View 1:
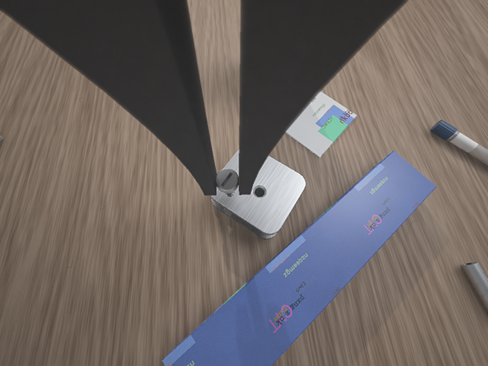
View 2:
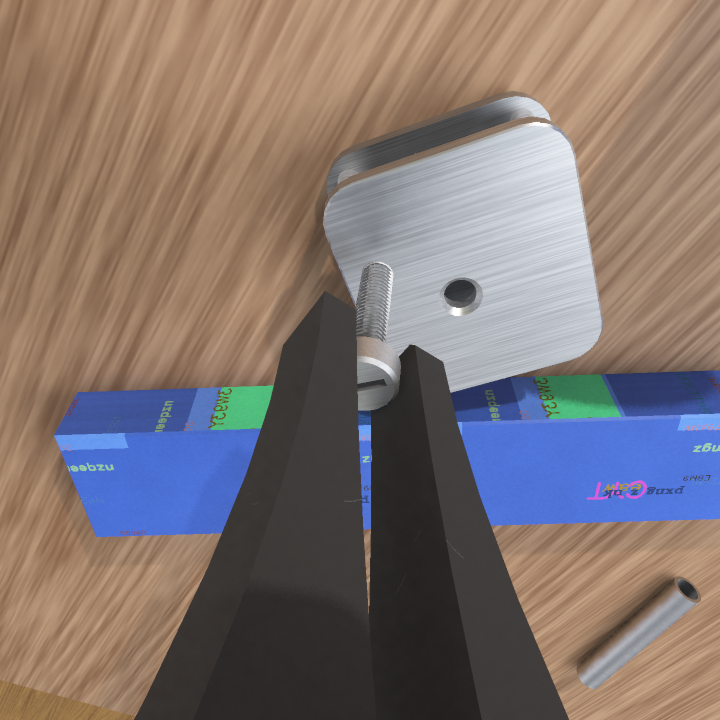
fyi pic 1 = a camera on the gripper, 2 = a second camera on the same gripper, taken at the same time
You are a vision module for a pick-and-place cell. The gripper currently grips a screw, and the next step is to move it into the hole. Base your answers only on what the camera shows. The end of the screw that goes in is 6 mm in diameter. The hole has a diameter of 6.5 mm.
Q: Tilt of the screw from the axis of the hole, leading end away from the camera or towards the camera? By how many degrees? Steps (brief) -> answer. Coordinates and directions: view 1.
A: Leading end at [230, 192]
20 mm back along its center line: [228, 184]
If it were straight, that would be at [229, 178]
The difference has a component of 5.5 px towards the camera
At about 1.78 px/mm, that's 5.5 / 1.78 = 3.1 mm
Its tail end leans asin(3.1 / 20) = 9° that way, so its leading end points away from the camera
Final answer: away, 9°
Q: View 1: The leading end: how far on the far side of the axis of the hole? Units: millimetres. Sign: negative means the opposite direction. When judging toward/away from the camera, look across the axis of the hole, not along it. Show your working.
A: View 1: leading end at [230, 192], hole at [259, 191]
View 2: leading end at [377, 274], hole at [460, 297]
Let g be the gap along the axis, d the offset away from view 1's camera, and s the offset to the right in view 1
s ≈ -18.3 mm
In view 1 it looks -5.0 mm out along the axis: 0.36 g + 0.92 d + 0.16 s = -5.0
In view 2 it looks -7.8 mm out along the axis: 0.52 g - 0.44 d + 0.73 s = -7.8
Solving: g = 6.6 mm, d = -4.8 mm
Final answer: -4.8
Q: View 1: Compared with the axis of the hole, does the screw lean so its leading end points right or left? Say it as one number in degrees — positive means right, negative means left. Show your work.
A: Leading end at [230, 192]
20 mm back along its center line: [228, 184]
If it were straight, that would be at [229, 178]
The difference has a component of 0.2 px left
At about 1.94 px/mm, that's 0.2 / 1.94 = 0.1 mm
Its tail end leans asin(0.1 / 20) = 0° that way
Final answer: 0
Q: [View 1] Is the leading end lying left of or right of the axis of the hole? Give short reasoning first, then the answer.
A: Leading end at [230, 192], hole at [259, 191]
Gap along the axis ≈ 6.7 mm
Pushed straight in, it lands at [230, 195]
Its miss has a component of 28.9 px left
Scale that way ≈ 1.58 px/mm
Offset = 28.9 / 1.58 = 18.3 mm
Final answer: left
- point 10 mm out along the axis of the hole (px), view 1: [261, 185]
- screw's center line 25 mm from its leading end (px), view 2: [363, 366]
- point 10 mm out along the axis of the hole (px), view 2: [467, 324]
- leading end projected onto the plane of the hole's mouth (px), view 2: [377, 257]
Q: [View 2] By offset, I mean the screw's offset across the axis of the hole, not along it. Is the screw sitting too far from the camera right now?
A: No
